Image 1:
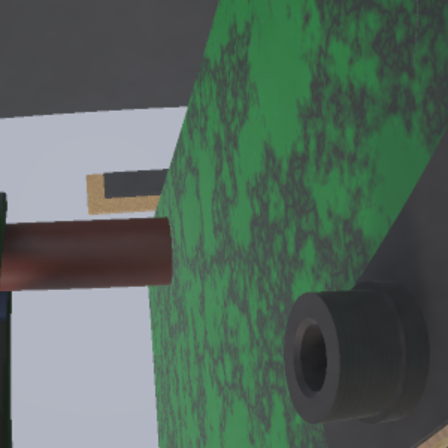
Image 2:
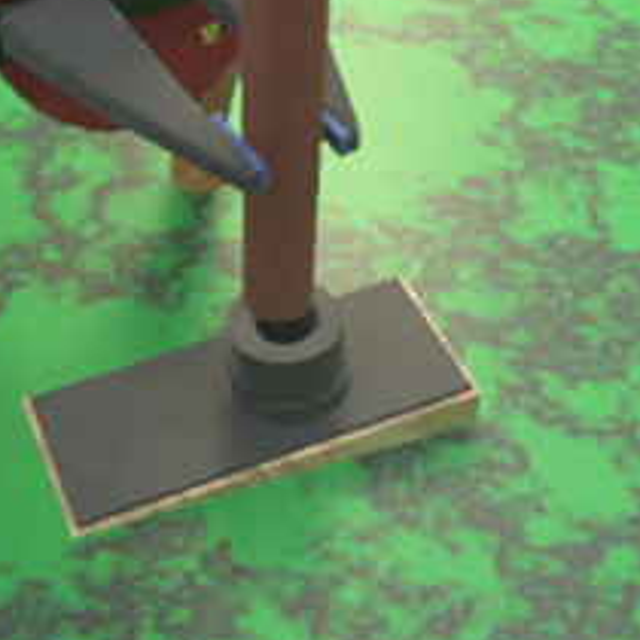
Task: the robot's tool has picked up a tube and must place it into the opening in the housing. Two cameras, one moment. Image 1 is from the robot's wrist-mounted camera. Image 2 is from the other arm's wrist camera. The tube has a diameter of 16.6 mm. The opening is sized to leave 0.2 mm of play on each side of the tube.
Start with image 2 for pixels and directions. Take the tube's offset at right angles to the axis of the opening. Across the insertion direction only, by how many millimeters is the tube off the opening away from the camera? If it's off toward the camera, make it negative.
-28.0 mm

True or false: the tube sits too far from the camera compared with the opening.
False

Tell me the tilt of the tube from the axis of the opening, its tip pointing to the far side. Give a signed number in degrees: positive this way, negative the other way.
0

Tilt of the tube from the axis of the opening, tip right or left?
left
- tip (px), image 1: (168,251)
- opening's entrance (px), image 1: (308,358)
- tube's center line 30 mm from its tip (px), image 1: (44,255)
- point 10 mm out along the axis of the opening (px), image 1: (271,361)
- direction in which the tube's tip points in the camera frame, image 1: [1.00, -0.04, -0.01]
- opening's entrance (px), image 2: (285,319)
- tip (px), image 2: (277,297)
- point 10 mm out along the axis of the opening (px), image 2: (282,291)
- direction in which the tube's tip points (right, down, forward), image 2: [-0.06, 0.53, 0.84]
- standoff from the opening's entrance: 33.9 mm
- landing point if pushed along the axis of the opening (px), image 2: (286,394)
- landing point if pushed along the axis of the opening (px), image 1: (296,249)
